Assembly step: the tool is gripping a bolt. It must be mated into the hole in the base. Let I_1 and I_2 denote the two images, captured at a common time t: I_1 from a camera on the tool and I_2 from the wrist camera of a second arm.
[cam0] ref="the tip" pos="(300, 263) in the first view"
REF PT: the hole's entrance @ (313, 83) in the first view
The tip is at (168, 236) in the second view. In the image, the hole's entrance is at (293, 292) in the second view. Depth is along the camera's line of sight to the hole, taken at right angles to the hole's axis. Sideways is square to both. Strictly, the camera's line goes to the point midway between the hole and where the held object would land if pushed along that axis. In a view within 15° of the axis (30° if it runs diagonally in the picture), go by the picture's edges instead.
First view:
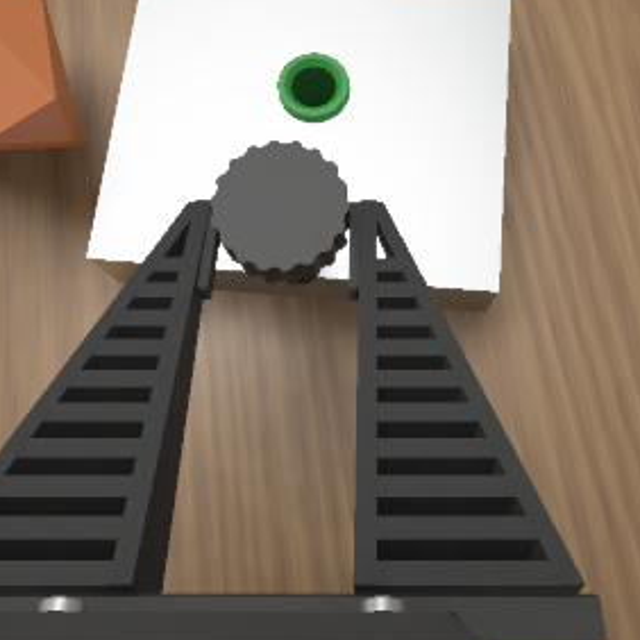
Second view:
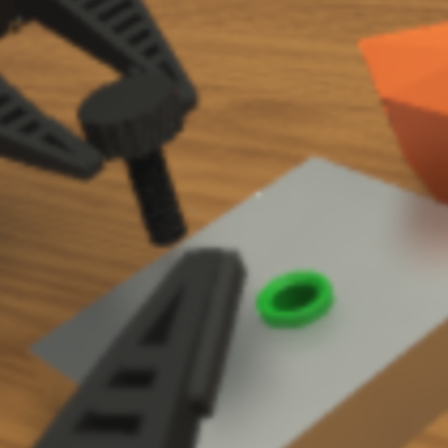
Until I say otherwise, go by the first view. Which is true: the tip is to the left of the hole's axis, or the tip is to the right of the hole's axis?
Left
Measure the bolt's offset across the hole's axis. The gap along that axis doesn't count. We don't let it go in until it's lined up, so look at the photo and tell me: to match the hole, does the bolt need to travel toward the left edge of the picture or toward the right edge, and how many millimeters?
Toward the right edge, 12 mm
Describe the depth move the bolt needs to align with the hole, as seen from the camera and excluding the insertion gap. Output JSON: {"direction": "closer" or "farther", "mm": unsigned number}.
{"direction": "farther", "mm": 43}
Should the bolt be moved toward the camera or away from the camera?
away from the camera
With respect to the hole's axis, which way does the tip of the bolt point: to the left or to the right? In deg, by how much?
0.0°
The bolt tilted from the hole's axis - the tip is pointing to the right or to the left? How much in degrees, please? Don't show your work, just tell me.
0.0°
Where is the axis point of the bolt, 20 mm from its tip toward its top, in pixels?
(290, 235)
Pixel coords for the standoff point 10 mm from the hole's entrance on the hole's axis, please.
(309, 61)
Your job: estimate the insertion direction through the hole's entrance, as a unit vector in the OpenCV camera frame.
[0.00, 0.29, 0.96]
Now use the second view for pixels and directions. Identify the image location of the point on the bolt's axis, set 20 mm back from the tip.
(146, 165)
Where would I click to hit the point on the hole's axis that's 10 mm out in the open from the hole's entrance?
(282, 255)
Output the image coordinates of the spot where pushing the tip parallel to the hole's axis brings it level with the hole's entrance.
(170, 240)
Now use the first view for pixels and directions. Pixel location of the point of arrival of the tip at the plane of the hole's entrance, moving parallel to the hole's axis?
(300, 265)
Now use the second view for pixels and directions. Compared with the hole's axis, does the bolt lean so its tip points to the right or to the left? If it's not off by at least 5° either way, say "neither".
neither
